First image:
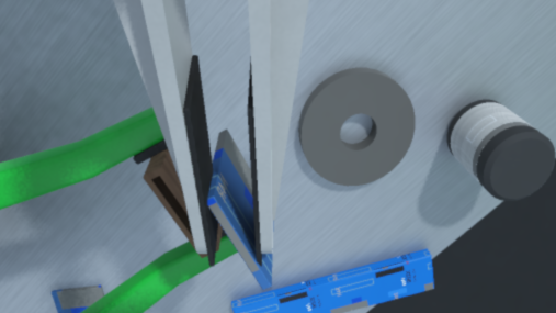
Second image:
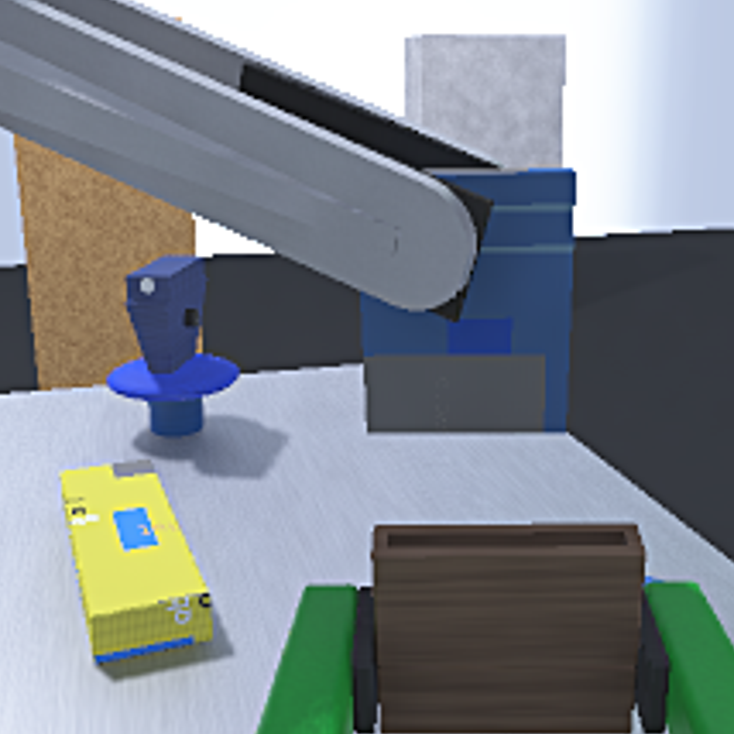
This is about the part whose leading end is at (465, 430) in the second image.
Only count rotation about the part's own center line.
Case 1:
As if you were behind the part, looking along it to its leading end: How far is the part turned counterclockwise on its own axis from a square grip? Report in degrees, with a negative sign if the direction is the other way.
26
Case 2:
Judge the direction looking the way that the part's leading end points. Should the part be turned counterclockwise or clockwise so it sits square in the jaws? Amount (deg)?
Clockwise, 26 deg
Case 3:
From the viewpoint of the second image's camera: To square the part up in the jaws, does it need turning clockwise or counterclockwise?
Clockwise
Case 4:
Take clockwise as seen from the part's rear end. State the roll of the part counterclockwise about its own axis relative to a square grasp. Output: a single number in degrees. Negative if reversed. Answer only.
26
